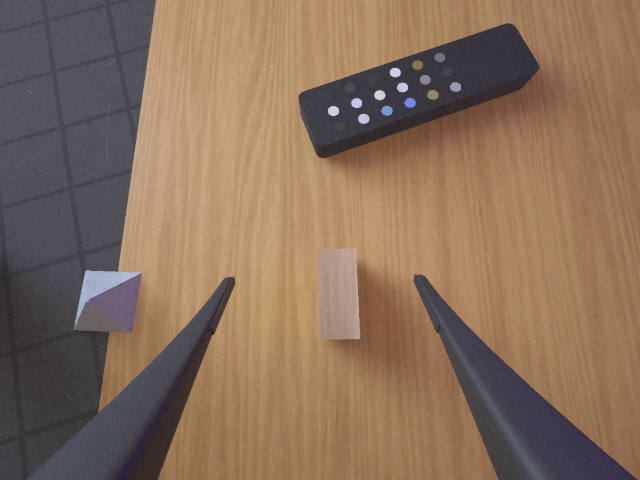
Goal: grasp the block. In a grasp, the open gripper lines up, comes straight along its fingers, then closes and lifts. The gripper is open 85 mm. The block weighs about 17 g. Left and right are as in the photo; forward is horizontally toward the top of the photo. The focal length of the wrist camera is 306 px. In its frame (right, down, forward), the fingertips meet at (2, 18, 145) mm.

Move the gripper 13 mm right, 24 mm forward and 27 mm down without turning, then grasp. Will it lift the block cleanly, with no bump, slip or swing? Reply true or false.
true

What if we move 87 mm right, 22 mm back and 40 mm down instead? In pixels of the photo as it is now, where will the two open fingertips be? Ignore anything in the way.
(400, 321) and (546, 320)

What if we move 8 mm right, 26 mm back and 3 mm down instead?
(249, 336) and (432, 334)

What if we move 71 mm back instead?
(225, 446) and (424, 445)

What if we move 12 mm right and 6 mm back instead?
(260, 292) and (441, 291)

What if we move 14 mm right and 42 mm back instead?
(260, 373) and (451, 371)

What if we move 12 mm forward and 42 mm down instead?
(255, 264) and (392, 263)
